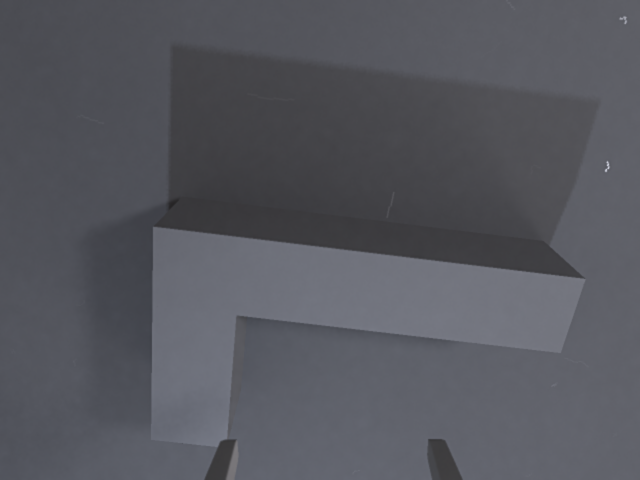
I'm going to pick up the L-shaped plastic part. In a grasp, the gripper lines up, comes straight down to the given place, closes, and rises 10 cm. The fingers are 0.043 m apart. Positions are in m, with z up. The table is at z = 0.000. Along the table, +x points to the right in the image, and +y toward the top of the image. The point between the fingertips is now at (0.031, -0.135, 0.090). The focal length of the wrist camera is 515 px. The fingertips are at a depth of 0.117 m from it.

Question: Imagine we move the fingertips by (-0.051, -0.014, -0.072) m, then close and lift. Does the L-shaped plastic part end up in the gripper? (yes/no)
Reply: yes

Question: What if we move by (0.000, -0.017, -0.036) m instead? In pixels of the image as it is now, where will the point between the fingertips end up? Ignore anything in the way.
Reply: (330, 404)

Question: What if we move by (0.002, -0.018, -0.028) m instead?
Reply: (337, 425)

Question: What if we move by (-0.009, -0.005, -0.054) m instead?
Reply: (302, 338)

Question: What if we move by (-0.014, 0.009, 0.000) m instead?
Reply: (269, 415)
